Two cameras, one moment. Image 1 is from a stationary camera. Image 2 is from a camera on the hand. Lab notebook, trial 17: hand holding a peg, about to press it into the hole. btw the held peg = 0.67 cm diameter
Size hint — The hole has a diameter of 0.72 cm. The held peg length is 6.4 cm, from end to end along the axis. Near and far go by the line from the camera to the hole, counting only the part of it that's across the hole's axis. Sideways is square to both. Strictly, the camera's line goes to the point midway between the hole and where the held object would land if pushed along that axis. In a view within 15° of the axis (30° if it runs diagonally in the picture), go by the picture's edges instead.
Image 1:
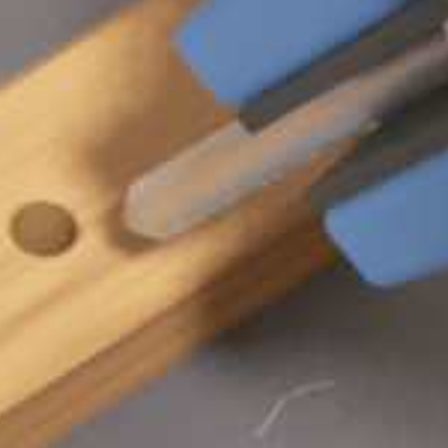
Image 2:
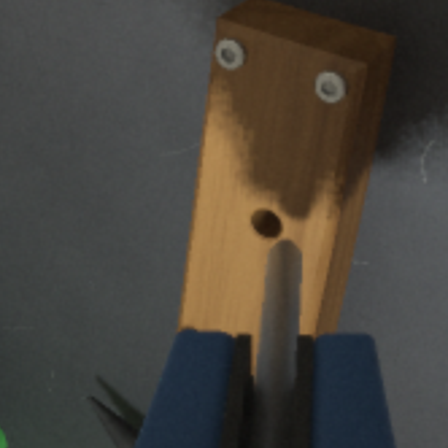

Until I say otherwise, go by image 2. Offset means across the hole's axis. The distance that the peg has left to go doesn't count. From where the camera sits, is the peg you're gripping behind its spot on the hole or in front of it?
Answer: In front
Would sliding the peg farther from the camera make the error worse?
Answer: No
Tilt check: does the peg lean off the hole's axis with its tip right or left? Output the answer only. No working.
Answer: left
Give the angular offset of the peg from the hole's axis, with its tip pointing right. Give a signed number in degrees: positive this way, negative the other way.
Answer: -19.0
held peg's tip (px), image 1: (139, 216)
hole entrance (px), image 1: (44, 226)
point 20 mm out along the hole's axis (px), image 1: (70, 119)
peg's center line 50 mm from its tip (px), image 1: (390, 72)
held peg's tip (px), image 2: (285, 246)
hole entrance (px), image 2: (265, 224)
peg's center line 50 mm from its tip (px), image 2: (273, 410)
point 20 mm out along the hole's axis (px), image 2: (218, 270)
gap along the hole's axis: 9.5 mm
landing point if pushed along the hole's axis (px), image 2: (306, 224)
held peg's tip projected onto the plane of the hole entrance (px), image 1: (125, 265)
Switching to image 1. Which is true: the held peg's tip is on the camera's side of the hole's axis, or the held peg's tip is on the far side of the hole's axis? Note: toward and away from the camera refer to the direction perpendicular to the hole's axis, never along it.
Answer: camera's side
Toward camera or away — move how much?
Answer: 2.4 mm away from the camera.
